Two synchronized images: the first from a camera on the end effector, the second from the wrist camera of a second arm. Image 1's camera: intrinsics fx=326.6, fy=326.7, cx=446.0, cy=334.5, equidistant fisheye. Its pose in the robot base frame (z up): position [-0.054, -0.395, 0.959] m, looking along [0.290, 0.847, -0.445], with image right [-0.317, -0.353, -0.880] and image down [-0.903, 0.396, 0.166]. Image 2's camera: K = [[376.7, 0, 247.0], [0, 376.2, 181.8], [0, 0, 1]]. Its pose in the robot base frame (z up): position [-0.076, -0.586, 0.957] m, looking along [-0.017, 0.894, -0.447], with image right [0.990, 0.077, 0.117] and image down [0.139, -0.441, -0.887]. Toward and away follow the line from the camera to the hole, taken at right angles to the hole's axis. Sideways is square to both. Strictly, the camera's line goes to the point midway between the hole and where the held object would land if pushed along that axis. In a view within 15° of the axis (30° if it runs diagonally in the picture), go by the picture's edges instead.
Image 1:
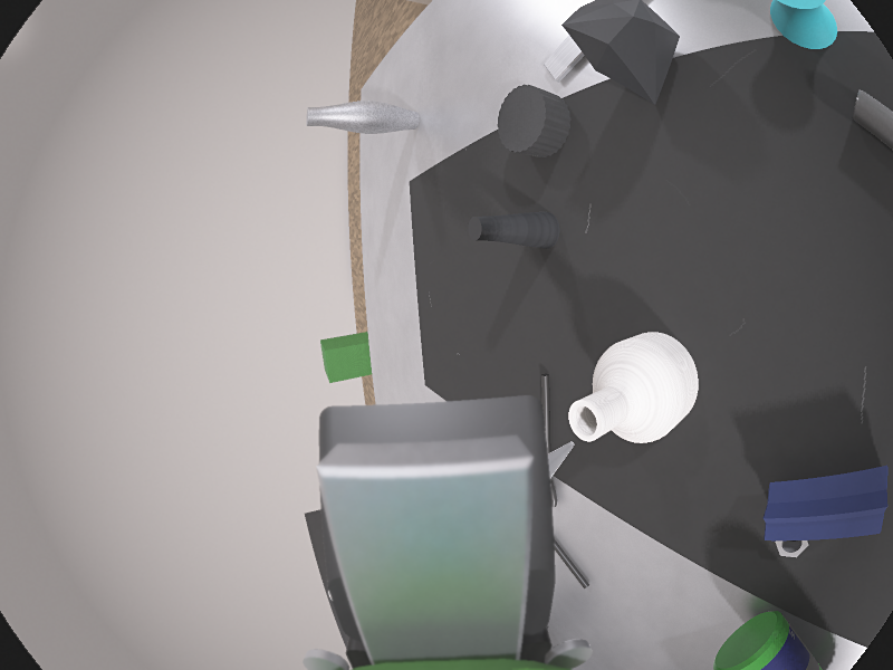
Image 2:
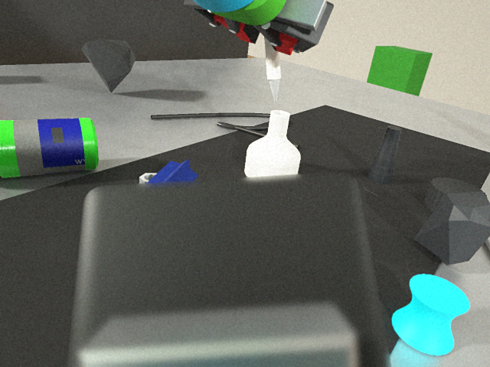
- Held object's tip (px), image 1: (572, 443)
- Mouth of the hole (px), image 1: (584, 421)
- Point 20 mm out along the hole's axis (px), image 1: (538, 444)
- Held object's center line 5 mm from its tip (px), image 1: (561, 453)
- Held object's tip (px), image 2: (275, 101)
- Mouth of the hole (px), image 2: (280, 113)
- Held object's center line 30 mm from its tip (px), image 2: (272, 57)
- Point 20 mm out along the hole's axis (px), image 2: (284, 85)
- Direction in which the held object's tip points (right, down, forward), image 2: [0.10, 0.93, 0.36]
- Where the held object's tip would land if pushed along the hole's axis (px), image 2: (274, 112)
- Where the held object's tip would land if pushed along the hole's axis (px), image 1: (588, 434)

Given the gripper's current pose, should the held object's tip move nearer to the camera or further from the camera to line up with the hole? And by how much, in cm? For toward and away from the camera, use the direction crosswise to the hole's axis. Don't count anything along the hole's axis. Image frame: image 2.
Nearer, 0.03 cm

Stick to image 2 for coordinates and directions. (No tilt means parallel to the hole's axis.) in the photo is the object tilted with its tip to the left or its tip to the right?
right

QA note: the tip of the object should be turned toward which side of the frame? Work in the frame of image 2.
Left

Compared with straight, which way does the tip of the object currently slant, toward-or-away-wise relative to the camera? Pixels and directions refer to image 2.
Toward the camera

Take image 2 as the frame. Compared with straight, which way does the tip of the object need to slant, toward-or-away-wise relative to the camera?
Away from the camera

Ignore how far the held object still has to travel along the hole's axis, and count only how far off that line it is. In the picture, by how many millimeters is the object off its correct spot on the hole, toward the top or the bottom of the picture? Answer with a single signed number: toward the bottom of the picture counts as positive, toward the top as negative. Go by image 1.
+4.4 mm

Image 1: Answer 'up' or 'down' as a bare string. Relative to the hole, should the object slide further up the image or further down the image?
up
